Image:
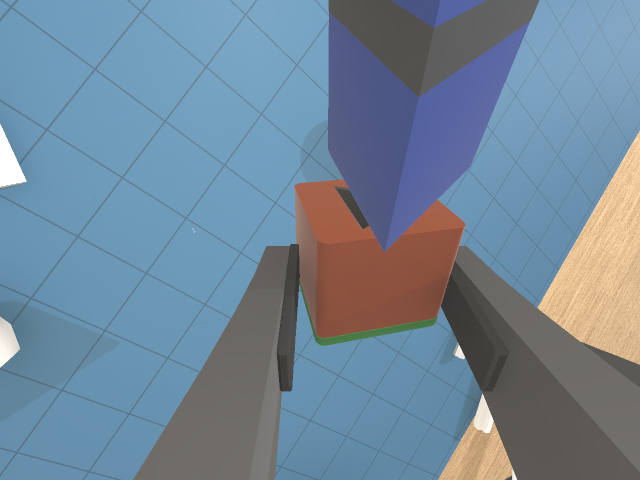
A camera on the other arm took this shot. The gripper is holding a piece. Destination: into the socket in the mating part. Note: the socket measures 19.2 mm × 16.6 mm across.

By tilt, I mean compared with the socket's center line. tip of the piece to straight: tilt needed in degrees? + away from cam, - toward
-17°
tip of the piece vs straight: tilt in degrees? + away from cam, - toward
+17°
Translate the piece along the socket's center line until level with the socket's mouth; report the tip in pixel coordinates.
x=375, y=300
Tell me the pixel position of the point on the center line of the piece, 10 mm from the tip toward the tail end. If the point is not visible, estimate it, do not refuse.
x=409, y=106
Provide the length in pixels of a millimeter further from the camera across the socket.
2.0
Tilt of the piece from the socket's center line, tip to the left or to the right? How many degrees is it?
1 degree left
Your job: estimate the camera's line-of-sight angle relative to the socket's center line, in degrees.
63
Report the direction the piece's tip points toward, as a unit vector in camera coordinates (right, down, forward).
[0.02, 0.65, 0.76]
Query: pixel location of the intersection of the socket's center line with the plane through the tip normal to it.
x=381, y=121
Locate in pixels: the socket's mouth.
x=371, y=202
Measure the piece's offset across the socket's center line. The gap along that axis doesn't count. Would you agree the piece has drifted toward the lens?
Yes
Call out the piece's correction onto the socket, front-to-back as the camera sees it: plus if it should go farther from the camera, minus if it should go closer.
+30.7 mm
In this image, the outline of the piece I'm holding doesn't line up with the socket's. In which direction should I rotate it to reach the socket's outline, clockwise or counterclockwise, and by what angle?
Clockwise, 3°.
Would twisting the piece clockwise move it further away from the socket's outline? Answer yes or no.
No
